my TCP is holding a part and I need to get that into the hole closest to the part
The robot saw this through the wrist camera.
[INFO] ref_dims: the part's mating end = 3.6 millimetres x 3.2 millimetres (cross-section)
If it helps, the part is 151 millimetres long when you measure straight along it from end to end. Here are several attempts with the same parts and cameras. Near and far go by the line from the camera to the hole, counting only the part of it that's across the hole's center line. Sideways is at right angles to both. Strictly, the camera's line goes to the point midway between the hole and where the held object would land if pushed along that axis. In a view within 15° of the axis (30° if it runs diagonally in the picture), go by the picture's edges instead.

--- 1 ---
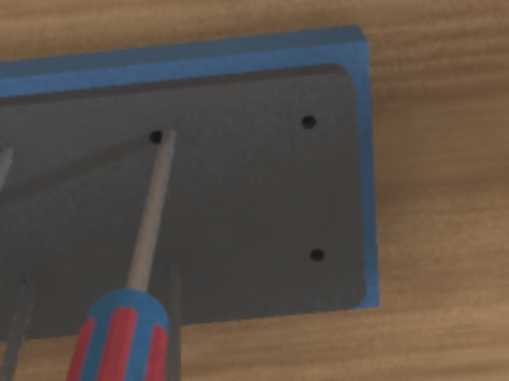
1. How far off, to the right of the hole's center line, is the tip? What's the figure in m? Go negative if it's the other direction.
0.003
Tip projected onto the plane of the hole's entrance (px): [169, 131]

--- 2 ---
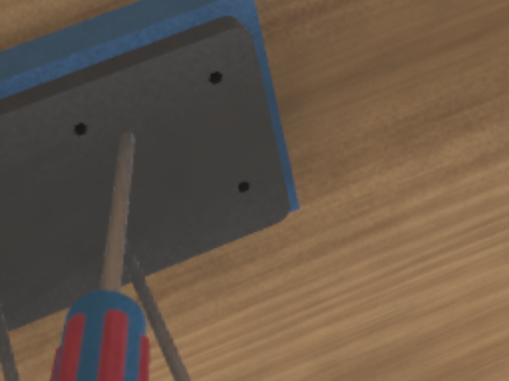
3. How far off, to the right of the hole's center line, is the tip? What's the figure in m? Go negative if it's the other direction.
0.010
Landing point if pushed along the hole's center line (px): [114, 112]

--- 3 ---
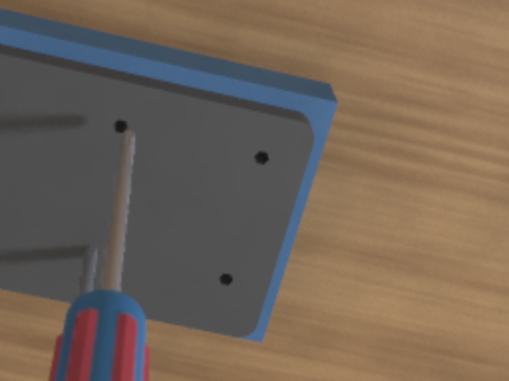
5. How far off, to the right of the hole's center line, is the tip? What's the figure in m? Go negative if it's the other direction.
0.002
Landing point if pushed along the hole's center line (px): [130, 118]

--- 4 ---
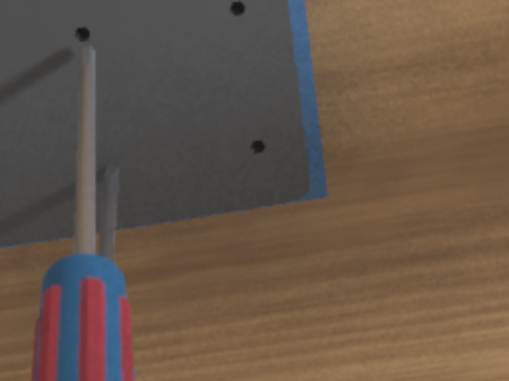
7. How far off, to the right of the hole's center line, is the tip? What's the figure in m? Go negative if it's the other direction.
0.002
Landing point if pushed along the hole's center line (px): [89, 43]
